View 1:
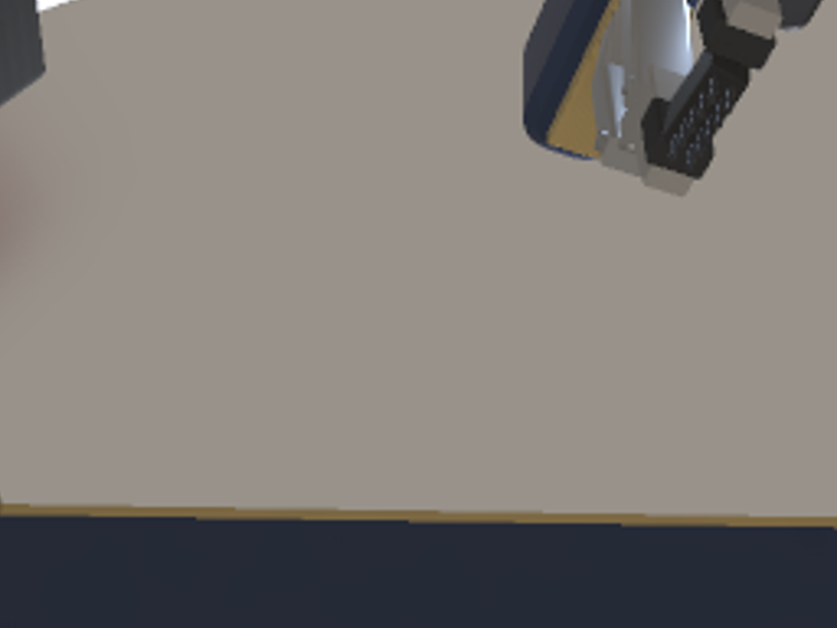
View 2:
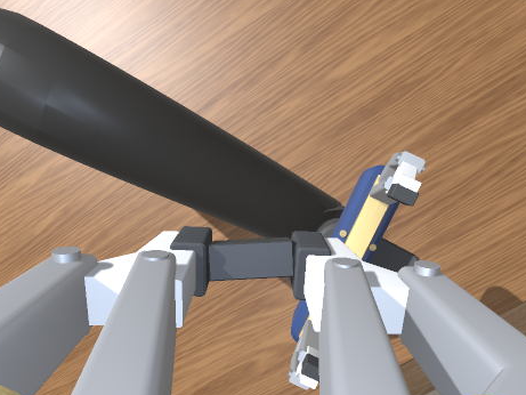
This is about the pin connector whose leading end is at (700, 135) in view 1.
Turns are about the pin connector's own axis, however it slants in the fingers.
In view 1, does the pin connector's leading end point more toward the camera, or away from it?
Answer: toward
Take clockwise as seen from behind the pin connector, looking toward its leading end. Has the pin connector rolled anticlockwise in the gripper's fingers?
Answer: yes
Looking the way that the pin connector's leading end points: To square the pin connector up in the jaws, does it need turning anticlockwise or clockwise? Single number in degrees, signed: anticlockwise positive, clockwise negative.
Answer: -5
